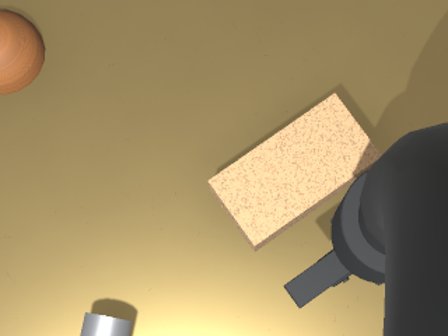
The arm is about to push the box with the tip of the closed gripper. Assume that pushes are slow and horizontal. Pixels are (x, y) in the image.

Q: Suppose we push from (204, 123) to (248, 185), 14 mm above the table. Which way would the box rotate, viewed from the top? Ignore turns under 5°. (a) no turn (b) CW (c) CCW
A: c
